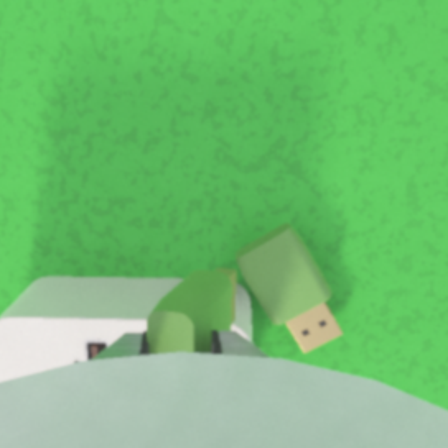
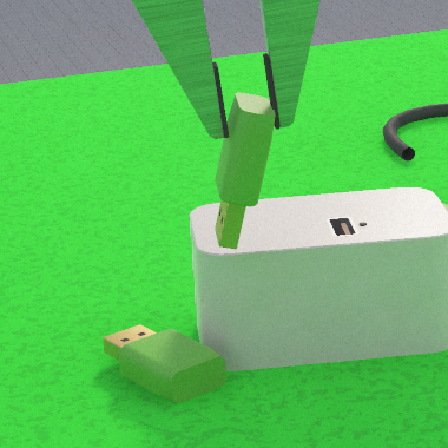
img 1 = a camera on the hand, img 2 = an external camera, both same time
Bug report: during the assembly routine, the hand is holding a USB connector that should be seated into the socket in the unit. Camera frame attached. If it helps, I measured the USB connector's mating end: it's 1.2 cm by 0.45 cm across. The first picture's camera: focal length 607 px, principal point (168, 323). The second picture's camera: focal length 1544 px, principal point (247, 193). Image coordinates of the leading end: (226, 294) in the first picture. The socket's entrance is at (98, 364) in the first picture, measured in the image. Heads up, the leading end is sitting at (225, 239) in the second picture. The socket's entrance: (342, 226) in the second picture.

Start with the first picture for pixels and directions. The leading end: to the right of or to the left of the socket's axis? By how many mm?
Right, 23.8 mm

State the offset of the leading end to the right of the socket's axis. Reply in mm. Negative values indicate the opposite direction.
23.8

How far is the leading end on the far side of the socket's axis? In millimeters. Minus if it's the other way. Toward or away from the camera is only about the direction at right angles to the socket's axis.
-30.7

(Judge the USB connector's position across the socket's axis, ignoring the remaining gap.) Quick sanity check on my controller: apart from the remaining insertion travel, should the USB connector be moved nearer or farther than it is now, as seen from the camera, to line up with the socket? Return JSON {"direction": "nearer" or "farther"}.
{"direction": "farther"}

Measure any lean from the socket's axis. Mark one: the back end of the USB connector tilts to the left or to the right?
left

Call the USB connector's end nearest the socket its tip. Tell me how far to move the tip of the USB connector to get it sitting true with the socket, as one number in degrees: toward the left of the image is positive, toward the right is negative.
14°

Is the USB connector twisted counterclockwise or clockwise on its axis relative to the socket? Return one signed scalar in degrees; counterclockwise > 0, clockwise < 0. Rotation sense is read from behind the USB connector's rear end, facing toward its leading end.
0
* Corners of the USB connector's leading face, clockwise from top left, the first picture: (216, 267), (236, 269), (235, 320), (216, 318)
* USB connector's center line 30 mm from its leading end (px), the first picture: (179, 346)
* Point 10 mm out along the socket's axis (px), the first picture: (89, 383)
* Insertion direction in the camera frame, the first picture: [0.11, -0.38, 0.92]
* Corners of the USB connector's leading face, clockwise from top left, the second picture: (214, 229), (232, 232), (236, 249), (218, 246)
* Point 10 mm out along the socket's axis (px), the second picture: (341, 190)
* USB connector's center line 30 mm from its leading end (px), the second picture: (251, 122)
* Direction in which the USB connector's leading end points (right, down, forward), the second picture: [-0.20, 0.93, 0.30]
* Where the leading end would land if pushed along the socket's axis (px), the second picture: (227, 268)
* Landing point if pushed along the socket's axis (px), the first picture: (226, 283)

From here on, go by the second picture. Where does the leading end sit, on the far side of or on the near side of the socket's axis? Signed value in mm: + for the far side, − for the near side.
-25.5

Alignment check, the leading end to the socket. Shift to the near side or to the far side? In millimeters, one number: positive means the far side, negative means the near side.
25.5
